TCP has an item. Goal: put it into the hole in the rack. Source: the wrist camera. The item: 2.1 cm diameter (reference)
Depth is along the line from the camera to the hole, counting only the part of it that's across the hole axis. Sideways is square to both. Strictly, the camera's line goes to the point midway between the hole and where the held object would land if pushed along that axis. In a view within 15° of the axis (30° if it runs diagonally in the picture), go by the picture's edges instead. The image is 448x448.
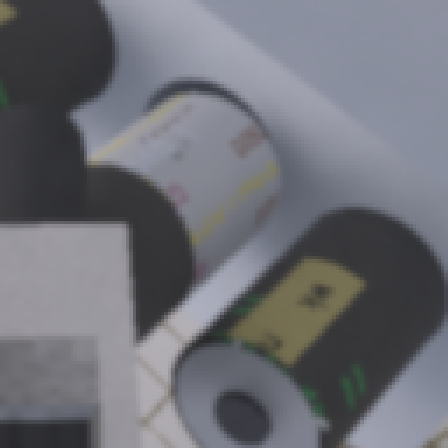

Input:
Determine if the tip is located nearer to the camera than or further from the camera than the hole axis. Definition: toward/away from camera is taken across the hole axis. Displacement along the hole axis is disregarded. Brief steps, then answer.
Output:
Tip at (210, 168), hole at (207, 153)
Gap along the axis ≈ 2.9 mm
Pushed straight in, it lands at (222, 158)
Its miss has a component of 7.8 px nearer to the camera
Scale that way ≈ 5.64 px/mm
Offset = 7.8 / 5.64 = 1.4 mm
Answer: Nearer
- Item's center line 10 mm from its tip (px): (172, 199)
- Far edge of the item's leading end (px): (163, 206)
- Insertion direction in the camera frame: [0.59, -0.51, 0.63]
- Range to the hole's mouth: 18.3 cm
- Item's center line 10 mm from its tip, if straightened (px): (168, 202)
